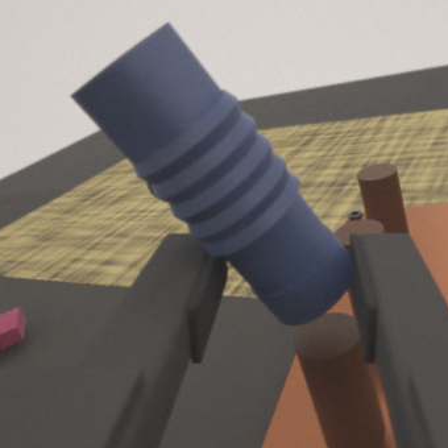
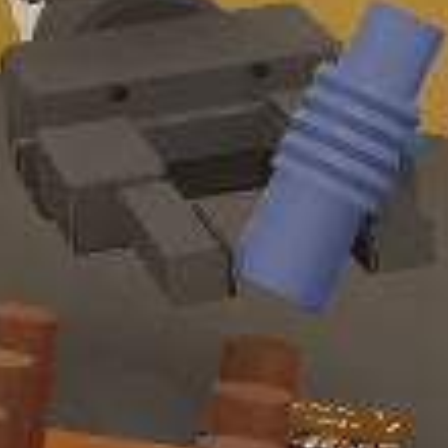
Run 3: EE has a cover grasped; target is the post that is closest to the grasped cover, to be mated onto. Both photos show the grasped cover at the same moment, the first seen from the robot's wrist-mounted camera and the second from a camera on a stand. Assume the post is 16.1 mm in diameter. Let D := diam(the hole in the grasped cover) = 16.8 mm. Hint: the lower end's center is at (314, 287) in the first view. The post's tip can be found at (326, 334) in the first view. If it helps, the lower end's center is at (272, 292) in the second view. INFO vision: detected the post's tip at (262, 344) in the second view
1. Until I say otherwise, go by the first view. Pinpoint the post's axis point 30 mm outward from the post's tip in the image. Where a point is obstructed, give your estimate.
(294, 222)

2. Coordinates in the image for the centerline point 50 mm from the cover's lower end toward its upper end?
(169, 114)

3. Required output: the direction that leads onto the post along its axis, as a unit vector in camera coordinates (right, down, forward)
[0.24, 0.89, 0.37]

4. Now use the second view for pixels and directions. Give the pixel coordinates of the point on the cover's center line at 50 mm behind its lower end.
(379, 74)

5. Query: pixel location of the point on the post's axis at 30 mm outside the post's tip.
(280, 203)

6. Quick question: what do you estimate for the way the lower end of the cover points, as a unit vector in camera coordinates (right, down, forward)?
[-0.44, 0.90, 0.04]

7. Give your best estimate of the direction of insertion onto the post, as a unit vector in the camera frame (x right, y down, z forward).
[-0.11, 0.98, 0.17]

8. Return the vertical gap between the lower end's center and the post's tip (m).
0.0117 m

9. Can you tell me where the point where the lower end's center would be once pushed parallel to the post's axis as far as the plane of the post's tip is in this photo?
(265, 347)

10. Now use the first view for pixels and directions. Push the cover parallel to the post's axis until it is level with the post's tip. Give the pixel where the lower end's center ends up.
(326, 327)

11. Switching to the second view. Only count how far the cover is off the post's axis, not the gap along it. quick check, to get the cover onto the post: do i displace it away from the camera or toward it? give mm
away from the camera, 2.4 mm

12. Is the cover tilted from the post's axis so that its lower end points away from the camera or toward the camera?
toward

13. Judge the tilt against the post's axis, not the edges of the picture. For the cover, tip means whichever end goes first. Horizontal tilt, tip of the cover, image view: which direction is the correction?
Right

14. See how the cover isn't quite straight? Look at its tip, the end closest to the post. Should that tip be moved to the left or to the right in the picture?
Right
